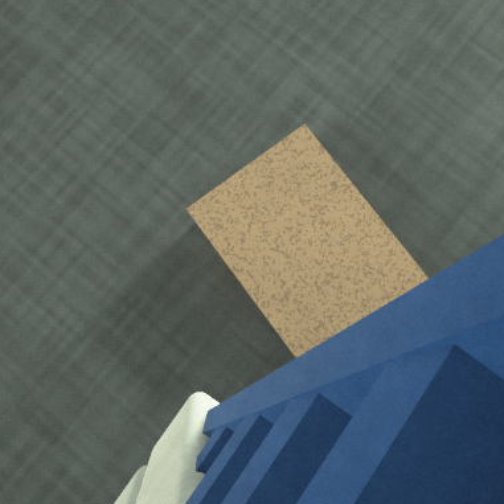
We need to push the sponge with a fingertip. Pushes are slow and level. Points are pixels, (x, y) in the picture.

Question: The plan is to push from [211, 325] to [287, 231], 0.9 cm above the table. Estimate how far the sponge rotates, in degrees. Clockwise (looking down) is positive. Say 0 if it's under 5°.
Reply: 27

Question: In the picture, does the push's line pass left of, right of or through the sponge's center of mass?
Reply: Left of it

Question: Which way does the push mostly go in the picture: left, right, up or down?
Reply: up
